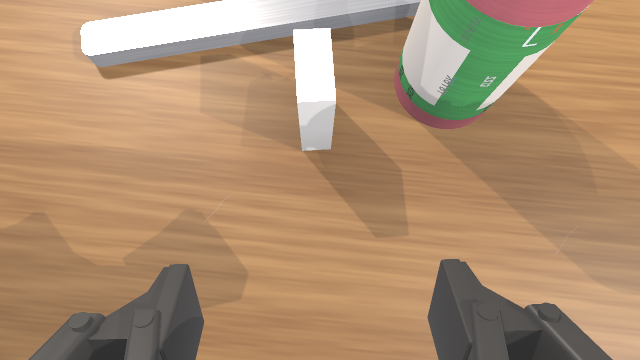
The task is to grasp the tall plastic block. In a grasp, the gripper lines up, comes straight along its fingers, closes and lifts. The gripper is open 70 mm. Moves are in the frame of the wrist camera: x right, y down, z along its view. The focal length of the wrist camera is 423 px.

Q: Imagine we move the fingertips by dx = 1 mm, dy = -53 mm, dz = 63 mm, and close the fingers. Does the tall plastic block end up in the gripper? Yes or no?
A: No

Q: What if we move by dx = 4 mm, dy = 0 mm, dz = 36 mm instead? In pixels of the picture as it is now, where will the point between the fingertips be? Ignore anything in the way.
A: (326, 267)

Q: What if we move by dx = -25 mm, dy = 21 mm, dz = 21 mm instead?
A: (244, 335)

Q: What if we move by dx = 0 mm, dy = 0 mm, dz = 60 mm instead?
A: (317, 255)
